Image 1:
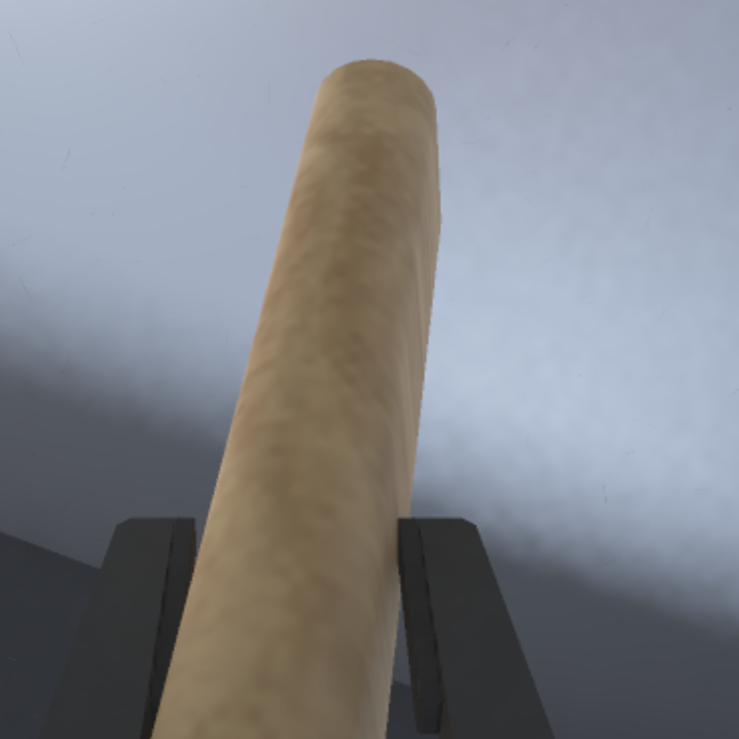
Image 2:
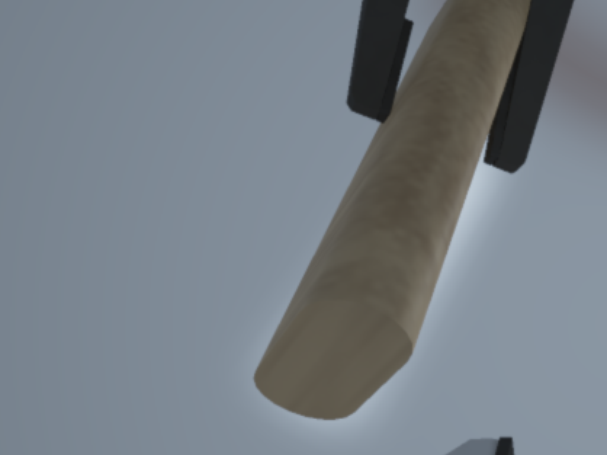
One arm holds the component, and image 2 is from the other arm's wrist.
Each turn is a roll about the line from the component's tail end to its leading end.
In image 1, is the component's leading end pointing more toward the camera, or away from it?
Away

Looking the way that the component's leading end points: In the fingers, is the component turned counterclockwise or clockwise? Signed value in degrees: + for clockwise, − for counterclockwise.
-7
